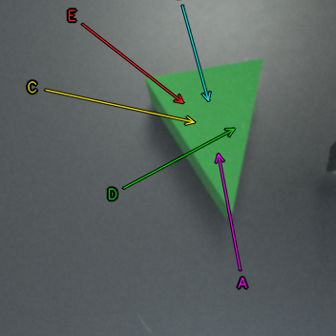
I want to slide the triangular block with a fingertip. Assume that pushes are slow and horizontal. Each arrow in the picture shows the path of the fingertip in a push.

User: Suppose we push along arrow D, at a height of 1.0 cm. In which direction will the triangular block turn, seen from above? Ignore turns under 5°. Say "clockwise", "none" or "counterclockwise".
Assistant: counterclockwise
